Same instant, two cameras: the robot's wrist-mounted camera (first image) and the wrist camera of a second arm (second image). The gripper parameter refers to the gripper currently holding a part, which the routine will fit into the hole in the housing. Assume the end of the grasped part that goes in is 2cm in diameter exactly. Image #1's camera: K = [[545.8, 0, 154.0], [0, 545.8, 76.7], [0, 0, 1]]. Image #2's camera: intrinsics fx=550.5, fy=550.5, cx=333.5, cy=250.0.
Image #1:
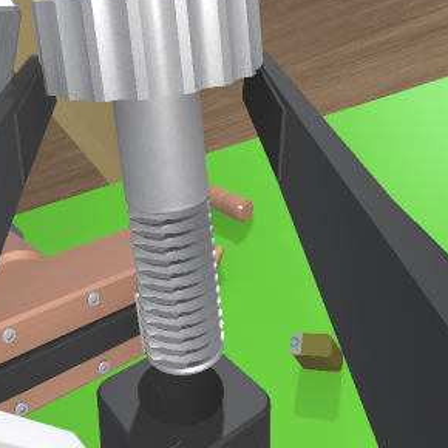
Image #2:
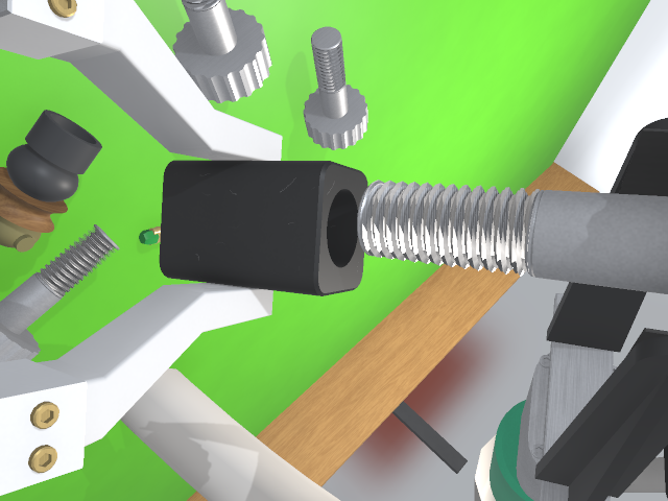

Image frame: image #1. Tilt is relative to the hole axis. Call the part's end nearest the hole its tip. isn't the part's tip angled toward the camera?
yes
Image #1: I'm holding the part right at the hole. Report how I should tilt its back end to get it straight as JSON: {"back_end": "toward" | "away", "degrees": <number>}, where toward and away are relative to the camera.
{"back_end": "toward", "degrees": 2}
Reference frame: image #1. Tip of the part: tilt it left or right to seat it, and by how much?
Left by 4°
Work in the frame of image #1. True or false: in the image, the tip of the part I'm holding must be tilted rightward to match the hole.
False
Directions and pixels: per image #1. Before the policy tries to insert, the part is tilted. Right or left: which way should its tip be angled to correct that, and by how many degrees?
Left, 4 degrees
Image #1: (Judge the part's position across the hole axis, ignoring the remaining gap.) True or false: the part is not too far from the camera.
False
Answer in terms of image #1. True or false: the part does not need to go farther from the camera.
True
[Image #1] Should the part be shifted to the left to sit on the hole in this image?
Yes
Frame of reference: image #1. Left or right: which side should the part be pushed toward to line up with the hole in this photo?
left
